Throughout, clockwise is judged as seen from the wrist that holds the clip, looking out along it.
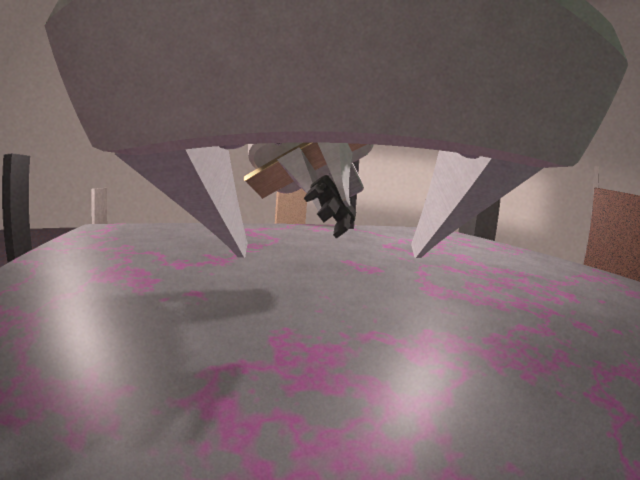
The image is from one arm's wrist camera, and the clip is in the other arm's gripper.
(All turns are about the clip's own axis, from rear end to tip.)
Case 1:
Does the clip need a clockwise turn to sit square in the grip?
No

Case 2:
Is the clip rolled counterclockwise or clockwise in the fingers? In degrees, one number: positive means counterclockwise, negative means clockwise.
-11
